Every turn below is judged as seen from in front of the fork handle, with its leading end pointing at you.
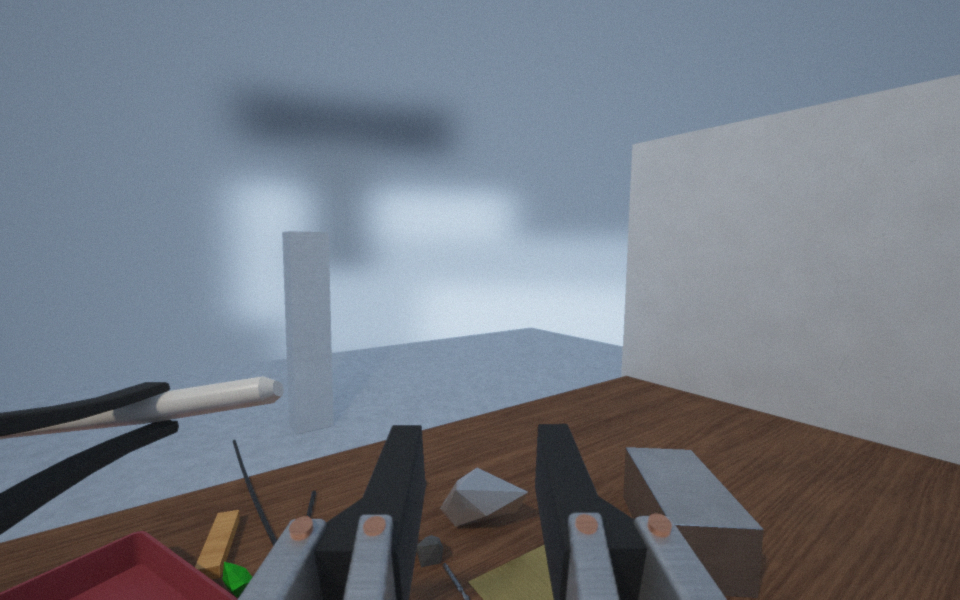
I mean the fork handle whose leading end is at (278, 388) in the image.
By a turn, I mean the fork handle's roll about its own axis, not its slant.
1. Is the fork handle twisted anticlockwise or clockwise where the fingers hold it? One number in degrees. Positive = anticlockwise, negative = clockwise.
-25.8
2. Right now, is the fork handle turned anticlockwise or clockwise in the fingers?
Clockwise
